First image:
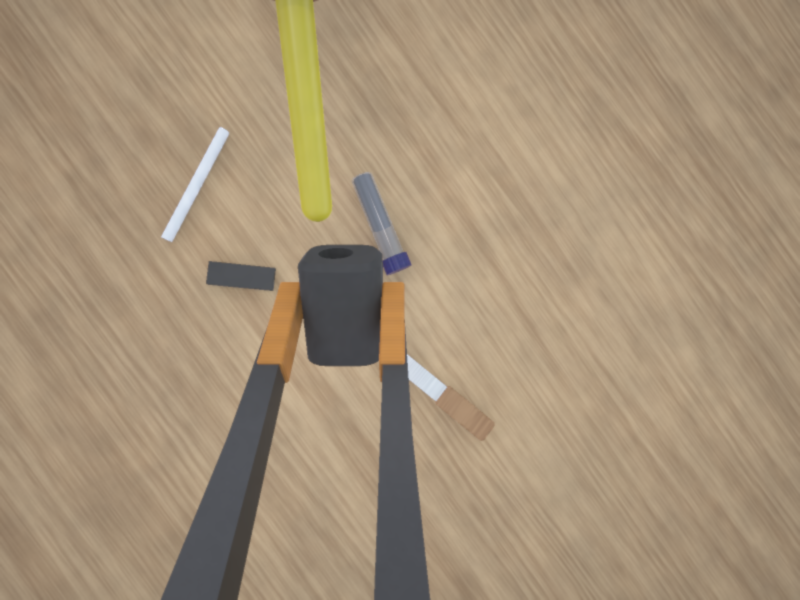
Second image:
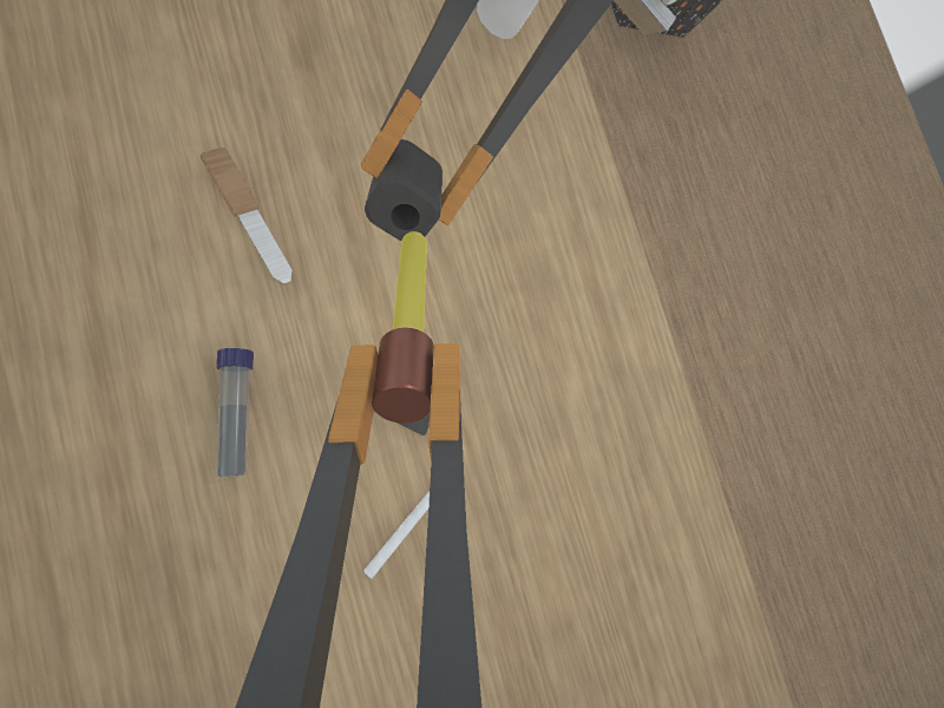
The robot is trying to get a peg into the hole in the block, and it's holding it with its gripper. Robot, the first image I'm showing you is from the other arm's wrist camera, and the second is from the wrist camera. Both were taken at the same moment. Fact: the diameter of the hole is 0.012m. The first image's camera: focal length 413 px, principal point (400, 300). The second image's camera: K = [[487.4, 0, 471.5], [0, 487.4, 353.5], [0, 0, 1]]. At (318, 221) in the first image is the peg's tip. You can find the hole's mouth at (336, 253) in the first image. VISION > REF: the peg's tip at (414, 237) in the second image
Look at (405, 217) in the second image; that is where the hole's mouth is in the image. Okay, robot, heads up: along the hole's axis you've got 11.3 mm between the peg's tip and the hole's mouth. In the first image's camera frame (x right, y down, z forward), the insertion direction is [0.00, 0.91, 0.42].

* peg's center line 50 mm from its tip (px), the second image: (408, 321)
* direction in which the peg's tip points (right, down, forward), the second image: [-0.04, -0.71, 0.70]
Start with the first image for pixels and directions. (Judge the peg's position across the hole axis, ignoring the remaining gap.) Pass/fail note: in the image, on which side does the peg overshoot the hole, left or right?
Left
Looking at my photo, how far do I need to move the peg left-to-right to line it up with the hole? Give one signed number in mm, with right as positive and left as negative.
+5 mm
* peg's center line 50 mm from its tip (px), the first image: (299, 47)
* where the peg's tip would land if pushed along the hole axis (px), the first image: (321, 253)
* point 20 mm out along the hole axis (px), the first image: (332, 194)
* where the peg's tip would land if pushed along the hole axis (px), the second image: (416, 223)
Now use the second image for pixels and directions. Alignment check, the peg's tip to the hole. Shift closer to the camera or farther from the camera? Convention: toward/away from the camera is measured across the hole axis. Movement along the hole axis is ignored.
closer
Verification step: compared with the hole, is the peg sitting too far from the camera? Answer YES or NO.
YES
